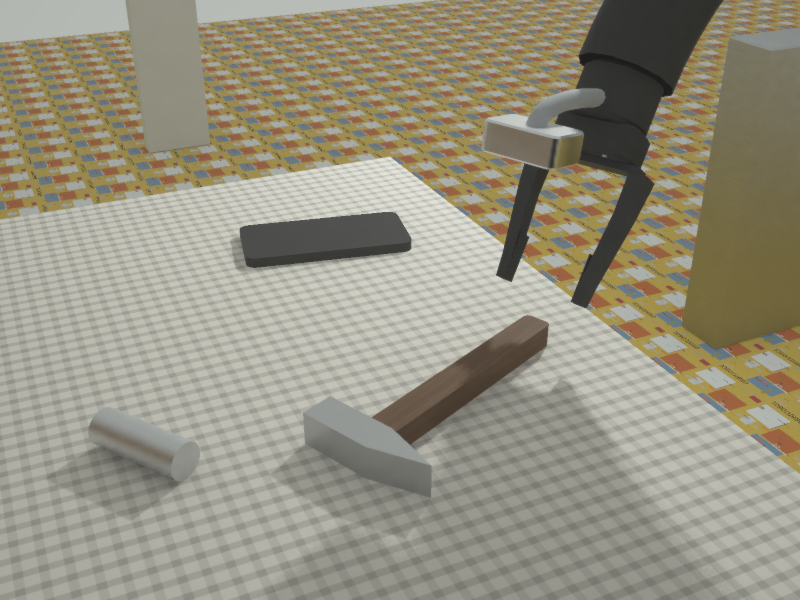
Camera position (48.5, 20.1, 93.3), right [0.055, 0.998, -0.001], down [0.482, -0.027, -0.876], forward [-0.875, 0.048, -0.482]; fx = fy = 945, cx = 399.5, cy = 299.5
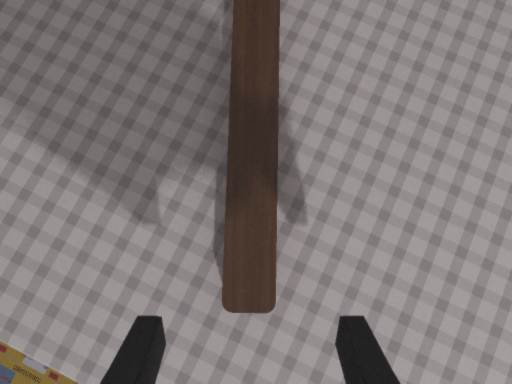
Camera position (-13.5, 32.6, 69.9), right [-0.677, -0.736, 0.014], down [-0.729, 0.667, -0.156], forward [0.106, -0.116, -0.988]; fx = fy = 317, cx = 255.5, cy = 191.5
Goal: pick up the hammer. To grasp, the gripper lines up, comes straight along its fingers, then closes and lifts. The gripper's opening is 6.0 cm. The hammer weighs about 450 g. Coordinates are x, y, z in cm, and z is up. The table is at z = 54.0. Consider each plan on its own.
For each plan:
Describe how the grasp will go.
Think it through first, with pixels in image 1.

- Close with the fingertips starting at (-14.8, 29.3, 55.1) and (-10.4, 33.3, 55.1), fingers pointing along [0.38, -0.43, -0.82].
Open fingertips: (472, 334) and (533, 364)
Their height above the table: 1.1 cm
Way in: clear.
The fingers overlap it by 1.5 cm from their tips.
Width at the pads: 2.4 cm
Once gripped, the pads press on it about 5° from head-on.
Weight: about 450 g
Center of mass: (373, 435)
That's more twist than the pads can resist.
Answer: It swings in the fingers, since they grip too far from its center of mass.

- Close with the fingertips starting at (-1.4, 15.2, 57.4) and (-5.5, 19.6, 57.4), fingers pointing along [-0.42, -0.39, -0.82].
Open fingertips: (281, 418) and (348, 380)
Their height above the table: 3.4 cm
Way in: clear.
Between the pads: nothing. They close 0.5 cm short of it.
Answer: The fingers miss it, and close on air.

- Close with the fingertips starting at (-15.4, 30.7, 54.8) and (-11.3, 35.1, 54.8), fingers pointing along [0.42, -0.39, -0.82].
Open fingertips: (488, 333) and (553, 359)
Their height above the table: 0.8 cm
Way in: clear.
The fingers overlap it by 1.8 cm from their tips.
Width at the pads: 2.2 cm
Once gripped, the pads press on it head-on.
Weight: about 450 g
Center of mass: (373, 435)
That's more twist than the pads can resist.
Answer: It swings in the fingers, since they grip too far from its center of mass.

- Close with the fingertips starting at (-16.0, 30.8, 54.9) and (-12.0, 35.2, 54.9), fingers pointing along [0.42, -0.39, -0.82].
Open fingertips: (489, 328) and (554, 353)
Their height above the table: 0.9 cm
Way in: clear.
The fingers overlap it by 1.7 cm from their tips.
Width at the pads: 2.2 cm
Once gripped, the pads press on it head-on.
Weight: about 450 g
Center of mass: (373, 435)
That's more twist than the pads can resist.
Answer: It swings in the fingers, since they grip too far from its center of mass.

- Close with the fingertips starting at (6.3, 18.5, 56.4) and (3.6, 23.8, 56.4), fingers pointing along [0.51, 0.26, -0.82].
Open fingertips: (331, 508) and (420, 475)
Their height above the table: 2.4 cm
Way in: a finger hits the hammer at (419, 462).
Answer: A finger hits the hammer on the way in.

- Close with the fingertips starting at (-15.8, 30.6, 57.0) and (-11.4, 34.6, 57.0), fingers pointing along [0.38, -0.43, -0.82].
Open fingertips: (488, 307) and (549, 334)
Their height above the table: 3.0 cm
Way in: clear.
Between the pads: nothing. They close 0.8 cm short of it.
Answer: The fingers miss it, and close on air.
